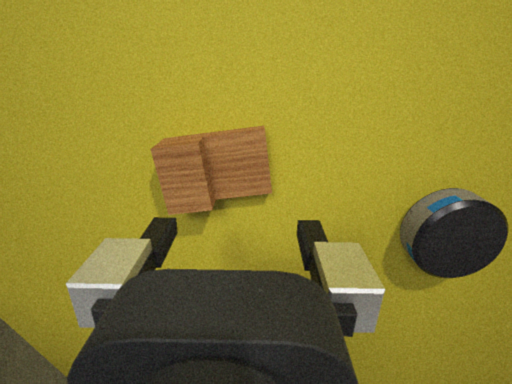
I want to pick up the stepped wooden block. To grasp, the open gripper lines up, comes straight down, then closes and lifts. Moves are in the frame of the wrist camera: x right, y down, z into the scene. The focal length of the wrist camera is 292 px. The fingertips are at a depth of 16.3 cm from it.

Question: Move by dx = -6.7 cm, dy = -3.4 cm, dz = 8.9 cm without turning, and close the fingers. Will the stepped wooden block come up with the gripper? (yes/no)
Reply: no
